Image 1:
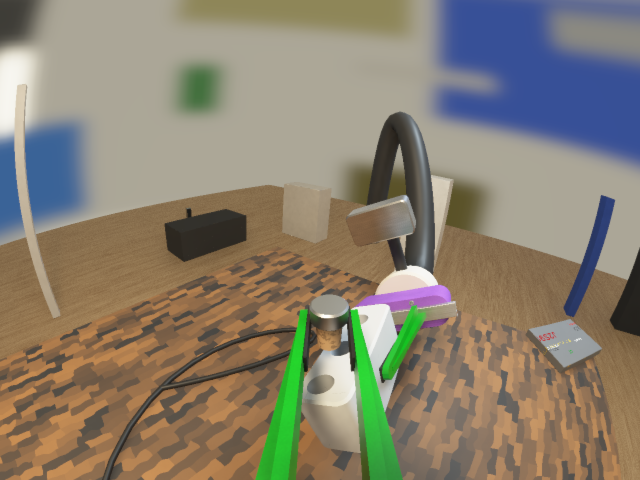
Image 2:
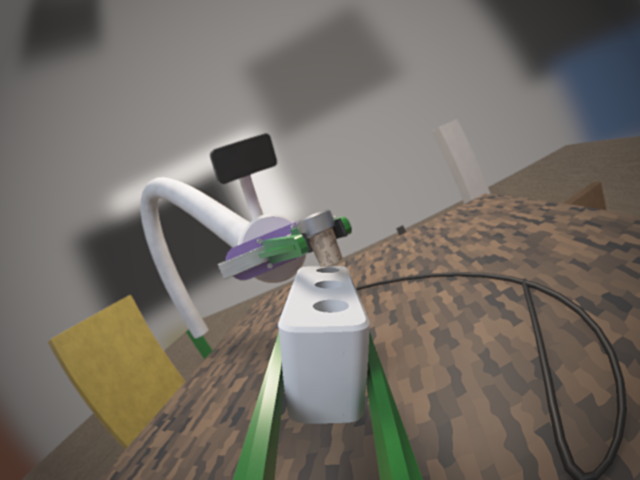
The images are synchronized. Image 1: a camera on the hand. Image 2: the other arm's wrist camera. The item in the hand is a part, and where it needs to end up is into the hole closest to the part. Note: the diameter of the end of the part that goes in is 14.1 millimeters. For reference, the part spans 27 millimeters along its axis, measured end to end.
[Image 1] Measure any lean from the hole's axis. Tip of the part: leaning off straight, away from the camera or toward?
Away
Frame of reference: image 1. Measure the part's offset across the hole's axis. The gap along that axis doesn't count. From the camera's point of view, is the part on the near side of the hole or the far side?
The near side.
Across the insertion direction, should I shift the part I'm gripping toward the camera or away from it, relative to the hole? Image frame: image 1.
I should shift it away from the camera.
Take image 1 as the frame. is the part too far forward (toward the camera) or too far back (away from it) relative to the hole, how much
too far forward, 5.1 mm
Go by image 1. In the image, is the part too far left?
Yes
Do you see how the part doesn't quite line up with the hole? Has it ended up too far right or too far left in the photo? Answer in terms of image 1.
It's ended up too far left.
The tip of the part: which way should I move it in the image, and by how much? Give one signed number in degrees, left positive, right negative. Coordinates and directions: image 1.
-16°
